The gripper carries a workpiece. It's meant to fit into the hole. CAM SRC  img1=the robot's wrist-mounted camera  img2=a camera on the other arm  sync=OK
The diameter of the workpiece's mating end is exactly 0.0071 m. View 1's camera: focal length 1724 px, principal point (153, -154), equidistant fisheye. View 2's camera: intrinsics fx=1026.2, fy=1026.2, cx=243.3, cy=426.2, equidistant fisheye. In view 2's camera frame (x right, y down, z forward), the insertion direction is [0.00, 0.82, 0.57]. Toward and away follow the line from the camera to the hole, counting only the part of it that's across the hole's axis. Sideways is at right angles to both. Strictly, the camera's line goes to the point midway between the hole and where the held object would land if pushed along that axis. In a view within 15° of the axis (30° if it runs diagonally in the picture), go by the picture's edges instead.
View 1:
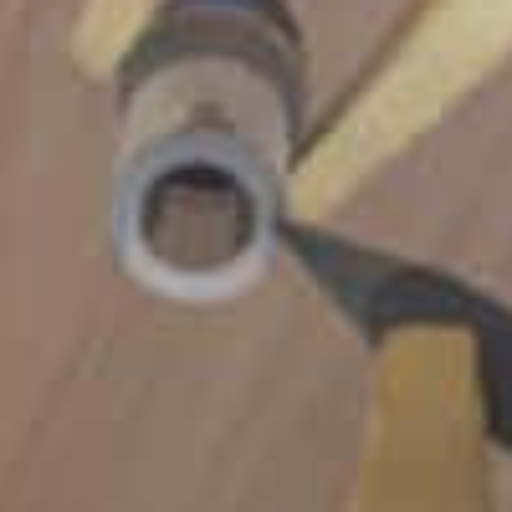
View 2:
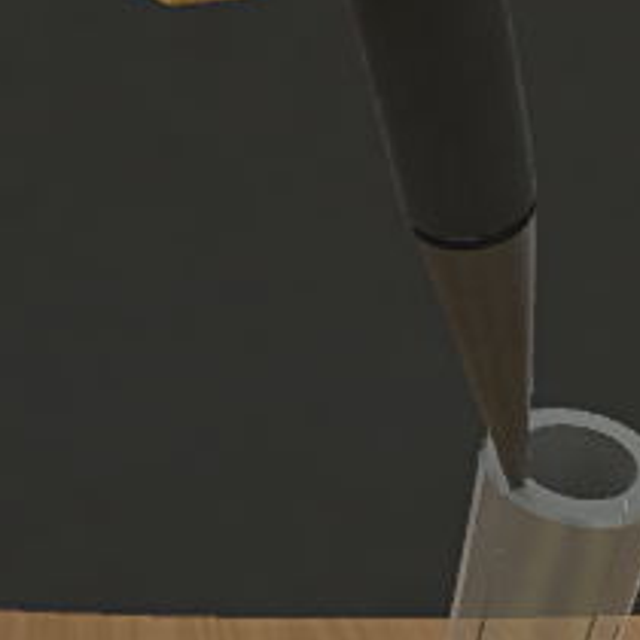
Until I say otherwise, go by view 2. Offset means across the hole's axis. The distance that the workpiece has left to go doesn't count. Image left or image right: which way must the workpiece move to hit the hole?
Image right
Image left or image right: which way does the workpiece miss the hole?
Image left
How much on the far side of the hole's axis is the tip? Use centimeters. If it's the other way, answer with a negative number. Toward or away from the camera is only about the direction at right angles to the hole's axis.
-0.5
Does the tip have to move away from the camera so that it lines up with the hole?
Yes
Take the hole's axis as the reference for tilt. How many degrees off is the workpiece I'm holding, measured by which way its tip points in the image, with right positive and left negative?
11°
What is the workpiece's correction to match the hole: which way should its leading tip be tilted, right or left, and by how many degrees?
Left, 11 degrees
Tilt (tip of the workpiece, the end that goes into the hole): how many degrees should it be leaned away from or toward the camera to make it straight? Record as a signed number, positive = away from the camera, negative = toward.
-18°
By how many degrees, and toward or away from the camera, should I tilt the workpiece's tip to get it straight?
18 degrees, toward the camera.
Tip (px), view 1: (276, 223)
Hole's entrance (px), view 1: (197, 219)
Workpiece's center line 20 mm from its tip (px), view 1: (383, 295)
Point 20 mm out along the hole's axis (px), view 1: (187, 308)
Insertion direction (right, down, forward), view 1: [0.06, -0.10, 0.99]
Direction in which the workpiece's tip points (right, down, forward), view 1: [-0.31, -0.06, 0.95]
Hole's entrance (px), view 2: (577, 460)
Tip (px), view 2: (516, 481)
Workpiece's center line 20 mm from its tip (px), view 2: (483, 274)
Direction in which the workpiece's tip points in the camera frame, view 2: [0.29, 0.64, 0.71]
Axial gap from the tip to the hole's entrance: 0.0 cm
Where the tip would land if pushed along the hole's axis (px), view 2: (516, 486)
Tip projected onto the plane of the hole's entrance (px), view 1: (276, 221)
